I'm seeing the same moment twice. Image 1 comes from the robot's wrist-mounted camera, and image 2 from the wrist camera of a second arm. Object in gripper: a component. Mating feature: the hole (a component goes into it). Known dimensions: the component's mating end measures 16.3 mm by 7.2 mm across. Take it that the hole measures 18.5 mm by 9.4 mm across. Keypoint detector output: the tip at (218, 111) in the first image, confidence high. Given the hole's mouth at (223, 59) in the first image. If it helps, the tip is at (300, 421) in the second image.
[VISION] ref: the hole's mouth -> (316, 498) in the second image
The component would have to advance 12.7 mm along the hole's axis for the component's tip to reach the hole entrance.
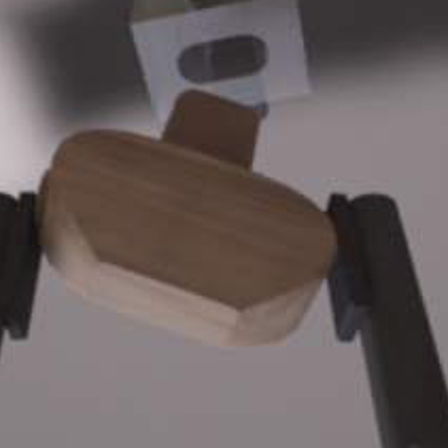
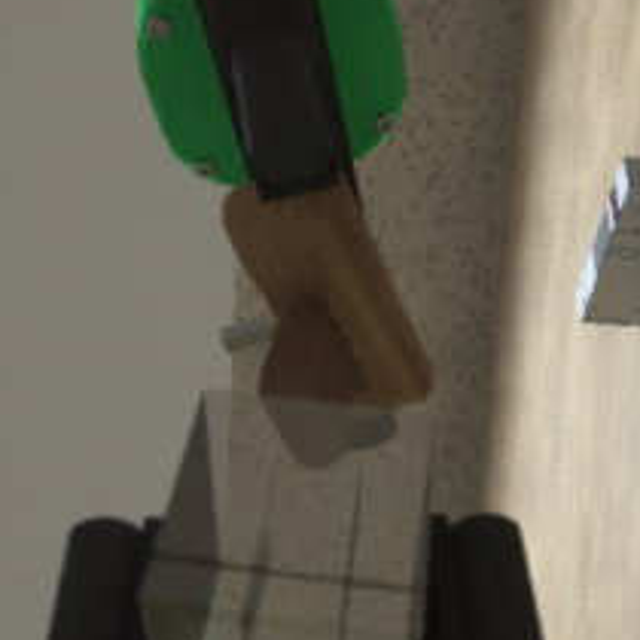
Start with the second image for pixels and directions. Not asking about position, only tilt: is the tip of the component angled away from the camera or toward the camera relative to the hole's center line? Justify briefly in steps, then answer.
Tip at (300, 421)
30 mm back along its center line: (330, 299)
If it were straight, that would be at (331, 263)
The difference has a component of 32.7 px away from the camera
At about 5.06 px/mm, that's 32.7 / 5.06 = 6.5 mm
Its rear end leans asin(6.5 / 30) = 13° that way, so its tip points toward the camera
Answer: Toward

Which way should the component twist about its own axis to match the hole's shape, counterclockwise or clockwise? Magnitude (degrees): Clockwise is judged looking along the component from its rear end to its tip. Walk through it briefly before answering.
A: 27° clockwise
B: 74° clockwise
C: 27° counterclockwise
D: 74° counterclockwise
Across its tip, its midline runs from (275, 428) to (325, 413)
Matched to the hole, that would run from (273, 417) to (328, 424)
So it's rolled about 27° clockwise
Answer: C

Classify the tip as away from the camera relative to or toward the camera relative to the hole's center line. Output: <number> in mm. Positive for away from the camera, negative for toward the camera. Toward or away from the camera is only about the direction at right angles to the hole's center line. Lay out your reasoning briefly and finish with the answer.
The second image: tip at (300, 421), hole at (316, 498)
The first image: tip at (218, 111), hole at (223, 59)
Let g be the gap along the axis, d the offset away from the second image's camera, and s the offset to the right in the second image
s ≈ -3.5 mm
In the second image it looks 8.7 mm out along the axis: 0.82 g - 0.58 d - 0.01 s = 8.7
In the first image it looks -2.1 mm across the axis (right is positive): -0.98 d - 0.18 s = -2.1
Solving: g = 12.5 mm, d = 2.8 mm
Answer: 2.8

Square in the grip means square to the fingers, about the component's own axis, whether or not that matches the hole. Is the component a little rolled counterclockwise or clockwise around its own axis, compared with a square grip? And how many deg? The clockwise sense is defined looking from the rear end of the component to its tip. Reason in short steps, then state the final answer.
Across its tip, its midline runs from (275, 428) to (325, 413)
Square in the fingers, that would run from (273, 423) to (327, 419)
So it's rolled about 14° clockwise
Answer: 14° clockwise
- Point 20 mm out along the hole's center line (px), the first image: (229, 114)
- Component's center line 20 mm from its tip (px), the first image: (197, 182)
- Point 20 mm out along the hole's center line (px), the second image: (338, 367)
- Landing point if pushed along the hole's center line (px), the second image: (283, 507)
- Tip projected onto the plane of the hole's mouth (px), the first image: (214, 78)

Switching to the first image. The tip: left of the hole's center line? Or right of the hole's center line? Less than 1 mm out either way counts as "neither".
Left

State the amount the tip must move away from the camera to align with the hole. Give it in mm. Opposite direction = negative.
-4.0
